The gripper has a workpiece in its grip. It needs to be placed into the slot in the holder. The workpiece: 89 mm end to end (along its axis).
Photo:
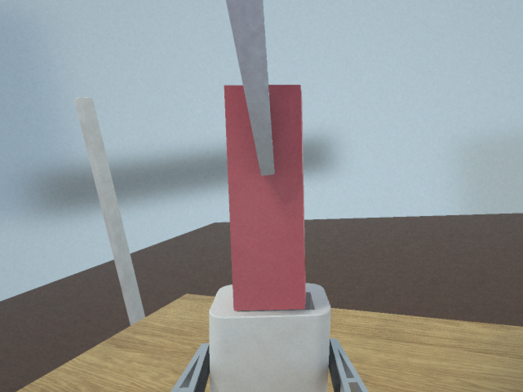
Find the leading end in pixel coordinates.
(271, 302)
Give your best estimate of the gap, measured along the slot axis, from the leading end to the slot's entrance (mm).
1.0 mm
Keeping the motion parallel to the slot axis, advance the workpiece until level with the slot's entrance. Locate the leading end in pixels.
(271, 304)
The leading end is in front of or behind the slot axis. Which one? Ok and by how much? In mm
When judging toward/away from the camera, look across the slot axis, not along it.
in front, 3.4 mm
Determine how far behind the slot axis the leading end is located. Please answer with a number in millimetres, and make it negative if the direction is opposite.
-3.4
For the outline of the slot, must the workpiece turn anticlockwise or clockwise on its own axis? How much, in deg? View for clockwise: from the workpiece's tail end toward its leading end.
anticlockwise, 6°
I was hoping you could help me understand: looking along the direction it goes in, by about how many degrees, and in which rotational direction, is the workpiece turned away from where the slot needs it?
6° clockwise
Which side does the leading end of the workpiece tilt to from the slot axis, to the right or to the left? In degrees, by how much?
right, 3°
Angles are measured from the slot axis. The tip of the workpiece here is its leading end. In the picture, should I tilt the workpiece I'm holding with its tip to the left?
Yes
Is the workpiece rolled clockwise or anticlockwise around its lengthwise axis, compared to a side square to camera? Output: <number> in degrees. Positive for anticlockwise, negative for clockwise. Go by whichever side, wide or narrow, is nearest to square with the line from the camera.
-7
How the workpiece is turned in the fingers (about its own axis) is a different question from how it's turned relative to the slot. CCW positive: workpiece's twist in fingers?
-6°
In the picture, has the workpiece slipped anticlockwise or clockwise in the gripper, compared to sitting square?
clockwise
